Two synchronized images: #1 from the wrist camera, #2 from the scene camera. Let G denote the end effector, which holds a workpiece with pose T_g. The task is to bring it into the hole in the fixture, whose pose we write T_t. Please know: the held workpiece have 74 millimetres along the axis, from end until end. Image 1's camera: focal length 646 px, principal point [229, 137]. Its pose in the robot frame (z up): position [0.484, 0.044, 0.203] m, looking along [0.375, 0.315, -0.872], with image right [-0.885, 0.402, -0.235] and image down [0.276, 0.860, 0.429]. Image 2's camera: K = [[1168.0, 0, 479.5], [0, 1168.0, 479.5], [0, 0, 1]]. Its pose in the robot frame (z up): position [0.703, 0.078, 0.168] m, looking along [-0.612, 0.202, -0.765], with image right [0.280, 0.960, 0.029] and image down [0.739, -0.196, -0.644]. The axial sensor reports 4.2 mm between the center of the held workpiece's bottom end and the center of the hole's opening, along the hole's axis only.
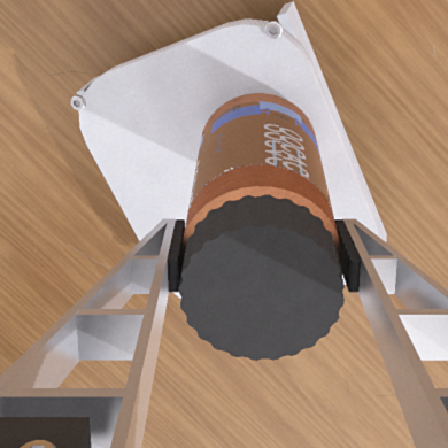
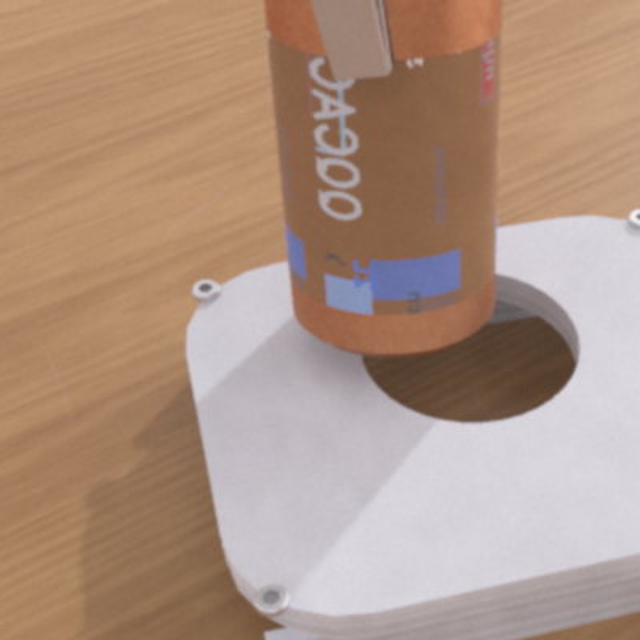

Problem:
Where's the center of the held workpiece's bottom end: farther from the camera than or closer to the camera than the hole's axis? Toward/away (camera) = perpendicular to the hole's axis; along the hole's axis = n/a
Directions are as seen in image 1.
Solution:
closer
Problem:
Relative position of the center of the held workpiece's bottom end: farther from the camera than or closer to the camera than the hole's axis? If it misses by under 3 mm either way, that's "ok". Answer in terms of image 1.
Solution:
closer
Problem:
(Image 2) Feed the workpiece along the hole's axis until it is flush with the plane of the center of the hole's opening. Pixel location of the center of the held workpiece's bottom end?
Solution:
[395, 328]
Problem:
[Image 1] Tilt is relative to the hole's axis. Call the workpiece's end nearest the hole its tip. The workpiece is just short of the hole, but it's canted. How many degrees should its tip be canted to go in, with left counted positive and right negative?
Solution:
-10.3°
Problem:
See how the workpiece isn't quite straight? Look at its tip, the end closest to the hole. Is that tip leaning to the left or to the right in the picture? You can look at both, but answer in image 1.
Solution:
Left
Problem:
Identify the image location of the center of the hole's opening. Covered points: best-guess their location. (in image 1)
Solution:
[256, 177]
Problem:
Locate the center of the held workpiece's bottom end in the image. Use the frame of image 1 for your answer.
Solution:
[258, 145]
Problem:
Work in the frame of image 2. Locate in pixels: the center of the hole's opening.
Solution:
[470, 342]
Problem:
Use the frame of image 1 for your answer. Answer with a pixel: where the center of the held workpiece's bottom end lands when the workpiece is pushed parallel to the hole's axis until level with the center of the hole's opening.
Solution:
[261, 139]
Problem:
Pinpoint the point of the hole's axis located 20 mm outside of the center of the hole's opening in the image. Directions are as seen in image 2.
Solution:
[473, 252]
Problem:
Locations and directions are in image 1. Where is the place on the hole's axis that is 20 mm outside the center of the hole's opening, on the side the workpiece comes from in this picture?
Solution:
[242, 209]
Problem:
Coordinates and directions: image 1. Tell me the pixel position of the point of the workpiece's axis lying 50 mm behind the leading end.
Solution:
[260, 233]
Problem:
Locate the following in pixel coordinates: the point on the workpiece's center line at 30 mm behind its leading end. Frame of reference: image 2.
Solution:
[389, 145]
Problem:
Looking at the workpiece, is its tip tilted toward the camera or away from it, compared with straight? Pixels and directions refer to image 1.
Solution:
away
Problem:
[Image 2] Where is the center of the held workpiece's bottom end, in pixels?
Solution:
[394, 310]
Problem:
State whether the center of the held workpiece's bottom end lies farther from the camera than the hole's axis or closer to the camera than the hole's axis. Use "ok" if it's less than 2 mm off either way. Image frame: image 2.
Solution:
farther
